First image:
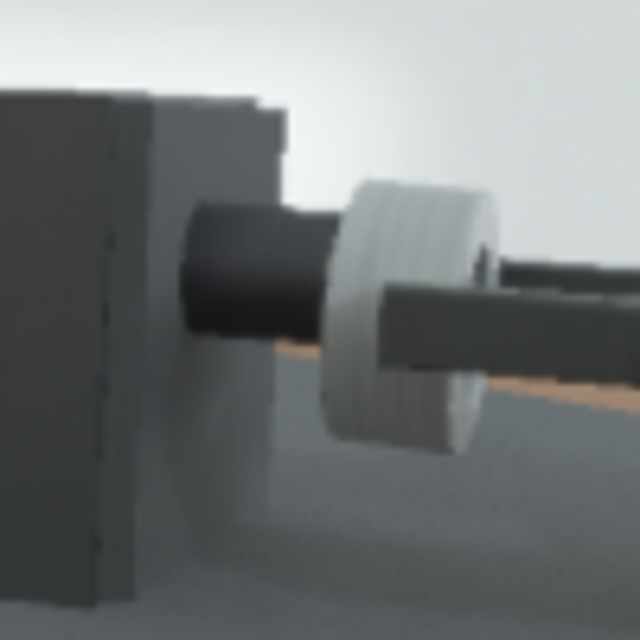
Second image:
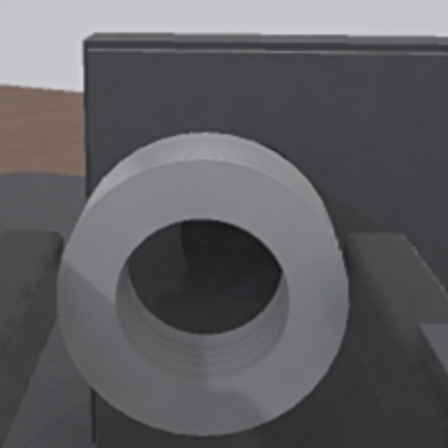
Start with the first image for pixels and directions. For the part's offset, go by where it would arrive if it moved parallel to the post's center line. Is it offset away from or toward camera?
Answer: Toward
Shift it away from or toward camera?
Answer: Away
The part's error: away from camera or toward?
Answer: Toward the camera.
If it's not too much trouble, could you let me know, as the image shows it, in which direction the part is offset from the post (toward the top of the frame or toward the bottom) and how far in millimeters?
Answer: Toward the bottom of the frame, 4.5 mm
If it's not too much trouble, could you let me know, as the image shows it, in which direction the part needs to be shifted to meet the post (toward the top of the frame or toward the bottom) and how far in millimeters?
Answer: Toward the top of the frame, 4.5 mm
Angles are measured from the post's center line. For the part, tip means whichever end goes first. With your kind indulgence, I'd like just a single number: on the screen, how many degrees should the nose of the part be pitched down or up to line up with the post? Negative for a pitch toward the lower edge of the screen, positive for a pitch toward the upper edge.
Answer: -2°
